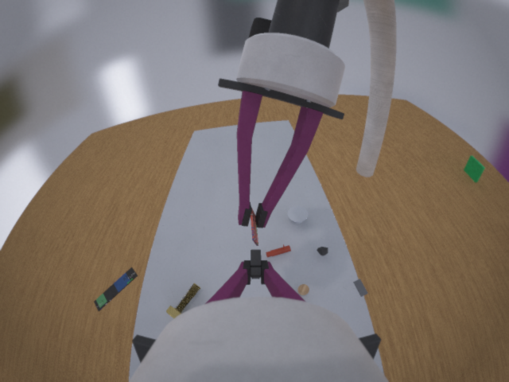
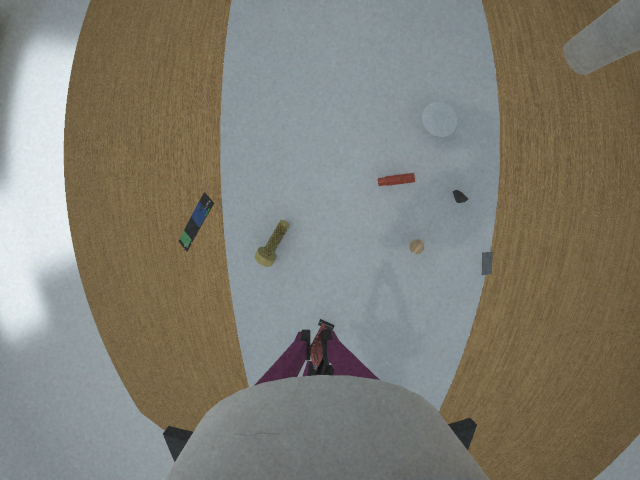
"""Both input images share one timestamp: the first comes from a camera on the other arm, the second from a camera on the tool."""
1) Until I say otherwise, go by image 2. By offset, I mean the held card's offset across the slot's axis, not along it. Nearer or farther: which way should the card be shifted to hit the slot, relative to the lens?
Farther

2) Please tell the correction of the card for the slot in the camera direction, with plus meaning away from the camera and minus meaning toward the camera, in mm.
+2.0 mm

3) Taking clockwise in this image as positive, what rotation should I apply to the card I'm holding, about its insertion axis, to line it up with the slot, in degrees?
-9°

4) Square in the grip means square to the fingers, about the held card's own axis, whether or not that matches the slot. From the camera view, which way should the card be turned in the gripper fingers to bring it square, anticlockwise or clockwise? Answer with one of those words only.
anticlockwise
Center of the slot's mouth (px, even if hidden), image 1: (255, 252)
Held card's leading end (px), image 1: (255, 243)
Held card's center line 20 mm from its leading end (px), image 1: (253, 223)
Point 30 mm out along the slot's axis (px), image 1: (255, 222)
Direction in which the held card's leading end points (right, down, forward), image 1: [0.08, 0.87, -0.49]
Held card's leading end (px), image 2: (321, 357)
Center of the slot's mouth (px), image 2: (322, 360)
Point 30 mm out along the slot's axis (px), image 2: (321, 342)
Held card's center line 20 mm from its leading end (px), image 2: (318, 344)
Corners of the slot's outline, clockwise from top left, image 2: (323, 348), (327, 348), (320, 373), (316, 373)
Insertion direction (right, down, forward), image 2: [0.02, 0.81, 0.58]
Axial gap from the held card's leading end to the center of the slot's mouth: 9.0 mm
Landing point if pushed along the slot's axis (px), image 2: (321, 362)
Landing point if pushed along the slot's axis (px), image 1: (255, 252)
